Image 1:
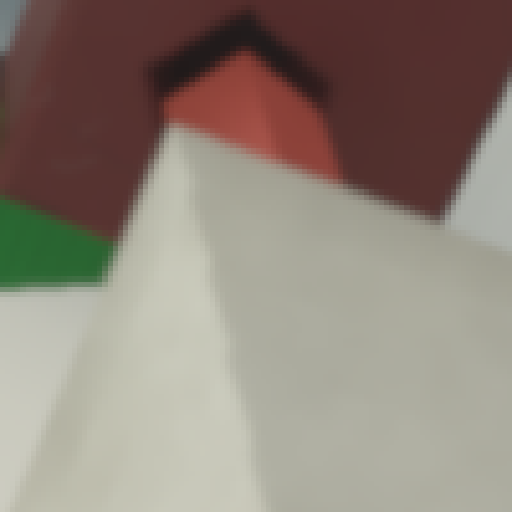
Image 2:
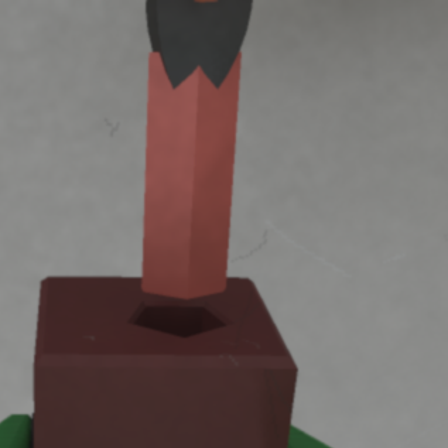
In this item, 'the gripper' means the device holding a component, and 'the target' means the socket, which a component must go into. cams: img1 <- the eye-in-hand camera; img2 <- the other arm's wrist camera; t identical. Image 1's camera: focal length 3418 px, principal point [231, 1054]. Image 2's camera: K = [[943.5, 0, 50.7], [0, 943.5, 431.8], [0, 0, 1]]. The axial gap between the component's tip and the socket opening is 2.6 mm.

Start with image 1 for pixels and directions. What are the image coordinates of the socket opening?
[237, 107]
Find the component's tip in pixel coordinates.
[237, 129]
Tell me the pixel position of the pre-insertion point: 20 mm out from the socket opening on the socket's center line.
[245, 268]
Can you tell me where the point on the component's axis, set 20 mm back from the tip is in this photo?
[286, 306]
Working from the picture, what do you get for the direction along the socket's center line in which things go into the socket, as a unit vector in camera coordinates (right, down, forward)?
[-0.01, -0.56, 0.83]
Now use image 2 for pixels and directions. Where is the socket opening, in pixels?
[178, 316]
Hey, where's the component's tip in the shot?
[181, 288]
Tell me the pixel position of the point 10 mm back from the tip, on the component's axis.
[187, 168]
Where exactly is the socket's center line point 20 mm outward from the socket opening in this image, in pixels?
[195, 74]
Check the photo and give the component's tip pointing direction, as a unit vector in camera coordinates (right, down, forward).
[0.01, 0.92, 0.39]
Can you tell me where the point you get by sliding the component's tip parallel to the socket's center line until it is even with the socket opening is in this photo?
[180, 316]
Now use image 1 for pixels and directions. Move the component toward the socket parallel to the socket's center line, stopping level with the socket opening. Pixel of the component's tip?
[236, 110]
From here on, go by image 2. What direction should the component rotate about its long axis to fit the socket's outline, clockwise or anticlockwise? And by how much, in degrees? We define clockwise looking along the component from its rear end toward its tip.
0.4 degrees clockwise
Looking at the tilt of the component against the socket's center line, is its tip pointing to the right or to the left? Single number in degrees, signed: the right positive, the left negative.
1.1
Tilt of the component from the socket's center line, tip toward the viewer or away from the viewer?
toward
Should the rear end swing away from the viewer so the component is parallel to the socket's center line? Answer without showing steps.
no
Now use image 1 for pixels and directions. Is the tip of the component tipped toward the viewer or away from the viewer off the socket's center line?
toward
